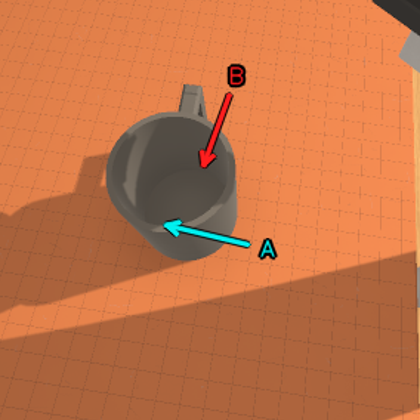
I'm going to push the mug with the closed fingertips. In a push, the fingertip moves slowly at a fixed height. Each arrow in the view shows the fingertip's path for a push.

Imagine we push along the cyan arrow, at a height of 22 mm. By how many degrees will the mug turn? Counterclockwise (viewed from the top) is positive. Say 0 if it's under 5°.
-42

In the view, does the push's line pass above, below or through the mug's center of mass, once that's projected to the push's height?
Below it

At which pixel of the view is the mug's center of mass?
[184, 187]

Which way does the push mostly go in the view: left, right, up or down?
left

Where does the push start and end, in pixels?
From [247, 244] to [166, 225]
